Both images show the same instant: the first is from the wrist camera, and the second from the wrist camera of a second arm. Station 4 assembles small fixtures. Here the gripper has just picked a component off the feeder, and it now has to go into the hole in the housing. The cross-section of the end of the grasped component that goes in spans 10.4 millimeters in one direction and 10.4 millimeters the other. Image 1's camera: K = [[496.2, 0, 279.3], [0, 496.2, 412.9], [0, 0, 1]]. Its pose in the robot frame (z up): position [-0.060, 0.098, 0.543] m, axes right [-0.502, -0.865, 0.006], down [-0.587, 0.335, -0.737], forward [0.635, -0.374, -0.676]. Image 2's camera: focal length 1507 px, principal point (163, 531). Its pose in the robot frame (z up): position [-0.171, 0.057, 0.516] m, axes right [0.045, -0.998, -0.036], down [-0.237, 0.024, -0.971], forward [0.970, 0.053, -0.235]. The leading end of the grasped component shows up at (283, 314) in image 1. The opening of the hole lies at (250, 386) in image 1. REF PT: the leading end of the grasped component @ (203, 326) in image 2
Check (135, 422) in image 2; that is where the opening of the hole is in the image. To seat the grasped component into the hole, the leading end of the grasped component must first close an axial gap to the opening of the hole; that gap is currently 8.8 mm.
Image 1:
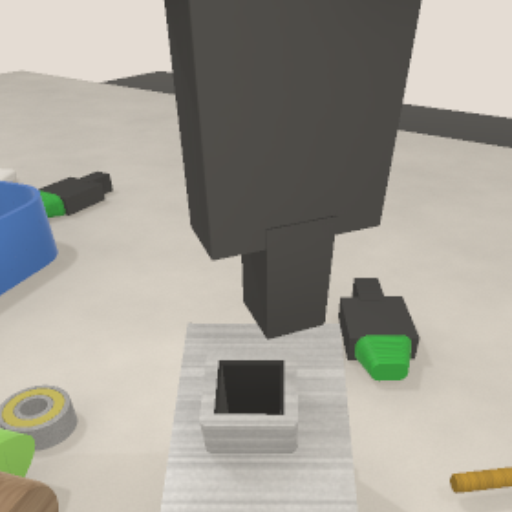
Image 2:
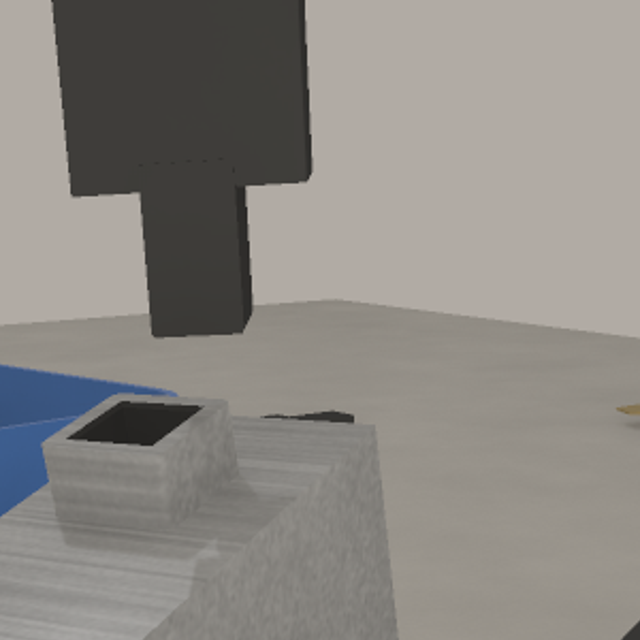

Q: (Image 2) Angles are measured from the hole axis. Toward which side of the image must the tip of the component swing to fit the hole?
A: Right
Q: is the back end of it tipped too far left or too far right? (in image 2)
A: right
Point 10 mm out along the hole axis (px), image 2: (120, 340)
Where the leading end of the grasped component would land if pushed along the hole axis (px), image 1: (282, 349)
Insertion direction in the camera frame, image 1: [-0.01, 0.56, 0.83]
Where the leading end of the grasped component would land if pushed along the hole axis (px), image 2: (214, 397)
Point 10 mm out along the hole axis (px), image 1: (247, 348)
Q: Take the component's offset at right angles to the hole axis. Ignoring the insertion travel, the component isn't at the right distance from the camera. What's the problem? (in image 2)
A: It's too far from the camera.
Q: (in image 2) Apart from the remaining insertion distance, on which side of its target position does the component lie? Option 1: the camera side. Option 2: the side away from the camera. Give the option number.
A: 2
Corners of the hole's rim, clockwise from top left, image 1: (221, 362), (281, 362), (281, 412), (217, 411)
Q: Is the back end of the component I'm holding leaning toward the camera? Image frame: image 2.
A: No.
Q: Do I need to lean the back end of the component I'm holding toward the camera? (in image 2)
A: Yes.
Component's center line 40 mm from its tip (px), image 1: (293, 18)
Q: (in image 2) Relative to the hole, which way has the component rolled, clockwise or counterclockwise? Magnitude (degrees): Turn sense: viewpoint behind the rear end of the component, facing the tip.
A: Counterclockwise, 23.4°
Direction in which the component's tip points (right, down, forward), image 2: [0.08, 0.94, 0.33]
